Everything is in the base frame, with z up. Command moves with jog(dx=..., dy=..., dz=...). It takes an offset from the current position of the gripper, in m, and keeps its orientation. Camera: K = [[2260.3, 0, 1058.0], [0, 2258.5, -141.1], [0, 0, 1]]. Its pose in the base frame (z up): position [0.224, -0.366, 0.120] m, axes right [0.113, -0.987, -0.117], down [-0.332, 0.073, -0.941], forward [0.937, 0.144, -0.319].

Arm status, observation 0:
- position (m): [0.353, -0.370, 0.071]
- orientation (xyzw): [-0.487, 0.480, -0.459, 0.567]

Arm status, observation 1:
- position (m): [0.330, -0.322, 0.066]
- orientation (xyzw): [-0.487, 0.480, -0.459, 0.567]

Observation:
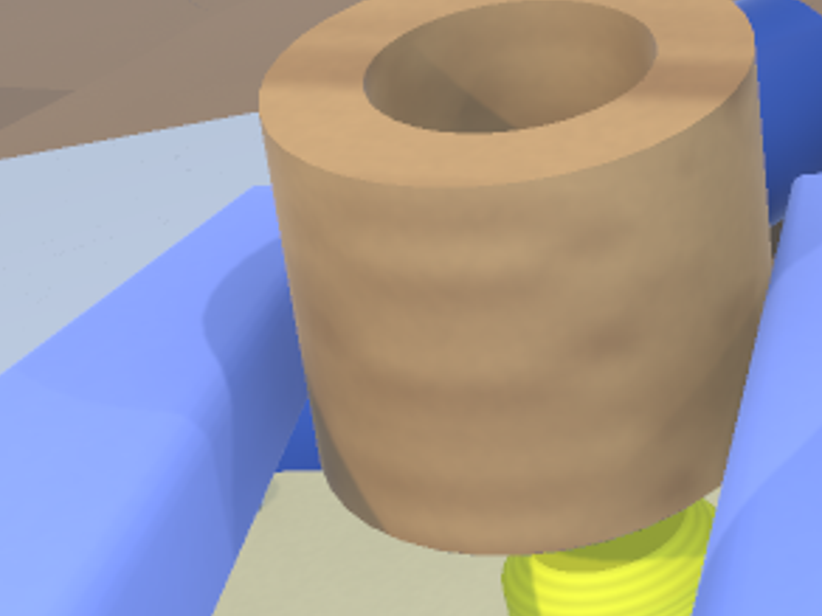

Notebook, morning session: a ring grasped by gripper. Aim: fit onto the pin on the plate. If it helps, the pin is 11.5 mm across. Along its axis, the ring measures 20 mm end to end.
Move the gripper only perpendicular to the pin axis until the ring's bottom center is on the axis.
jog(dx=0.000, dy=-0.002, dz=0.000)
